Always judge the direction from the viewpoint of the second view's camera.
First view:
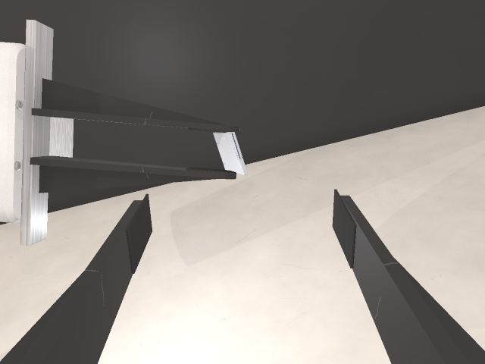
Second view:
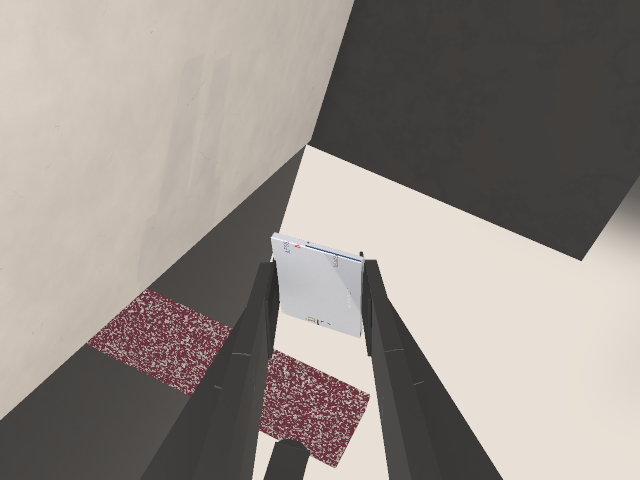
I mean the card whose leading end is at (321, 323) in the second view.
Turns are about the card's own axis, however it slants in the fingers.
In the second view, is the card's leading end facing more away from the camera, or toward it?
Away

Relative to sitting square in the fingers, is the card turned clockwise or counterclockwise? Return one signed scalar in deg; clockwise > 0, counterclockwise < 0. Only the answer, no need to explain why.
23.5
